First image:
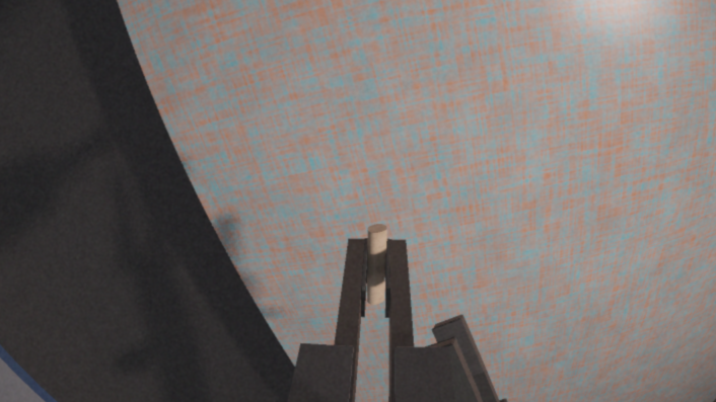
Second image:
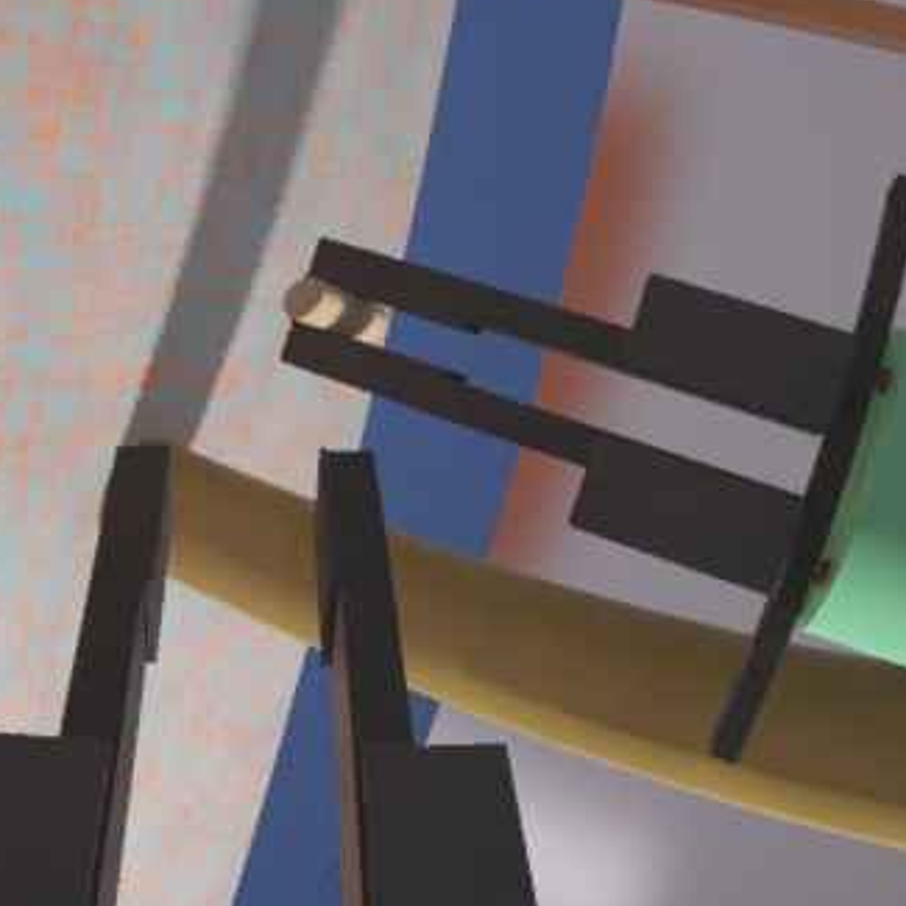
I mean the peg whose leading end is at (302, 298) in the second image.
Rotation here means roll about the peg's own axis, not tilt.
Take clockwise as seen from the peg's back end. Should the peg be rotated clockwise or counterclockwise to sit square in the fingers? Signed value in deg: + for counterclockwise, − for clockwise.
-28
